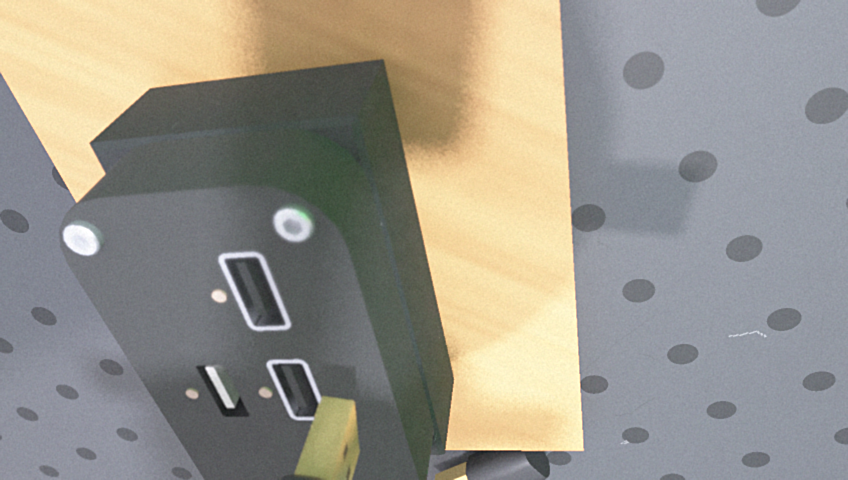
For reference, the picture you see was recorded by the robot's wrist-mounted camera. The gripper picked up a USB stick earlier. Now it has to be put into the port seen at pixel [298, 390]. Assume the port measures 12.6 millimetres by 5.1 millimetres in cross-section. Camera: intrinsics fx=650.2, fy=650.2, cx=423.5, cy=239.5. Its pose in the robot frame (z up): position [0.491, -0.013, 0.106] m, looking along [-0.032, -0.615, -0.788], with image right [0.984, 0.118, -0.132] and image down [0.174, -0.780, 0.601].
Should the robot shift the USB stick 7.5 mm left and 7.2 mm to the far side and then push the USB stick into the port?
Not yet. Swing the USB stick's rear end 2° to the near side, pivoting on its tip. Turn it 11° counterclockwise, as seen from its rear end. Then make that move, and slide it straight in.

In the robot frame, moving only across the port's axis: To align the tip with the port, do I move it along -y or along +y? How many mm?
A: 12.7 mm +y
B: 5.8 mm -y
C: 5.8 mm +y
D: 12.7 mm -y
B

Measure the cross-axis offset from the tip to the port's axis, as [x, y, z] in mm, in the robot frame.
[-8.6, -5.8, 0.0]

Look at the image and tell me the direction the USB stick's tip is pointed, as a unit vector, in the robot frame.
[0.03, 0.04, -1.00]

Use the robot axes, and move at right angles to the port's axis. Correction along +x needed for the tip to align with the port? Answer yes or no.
No

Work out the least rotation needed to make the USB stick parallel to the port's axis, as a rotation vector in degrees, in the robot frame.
[-2, 2, 0]

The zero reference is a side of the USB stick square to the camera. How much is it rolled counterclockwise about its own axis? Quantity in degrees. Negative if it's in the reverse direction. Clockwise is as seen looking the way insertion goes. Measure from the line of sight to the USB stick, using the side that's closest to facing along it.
14

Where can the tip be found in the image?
(341, 424)

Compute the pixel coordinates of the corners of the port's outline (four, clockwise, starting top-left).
(270, 363), (302, 362), (324, 416), (294, 417)

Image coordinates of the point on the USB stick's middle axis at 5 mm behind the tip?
(331, 455)

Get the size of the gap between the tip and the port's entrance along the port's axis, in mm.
8.6

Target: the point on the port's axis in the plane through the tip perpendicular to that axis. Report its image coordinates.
(281, 437)

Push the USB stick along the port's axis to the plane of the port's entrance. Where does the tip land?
(354, 376)
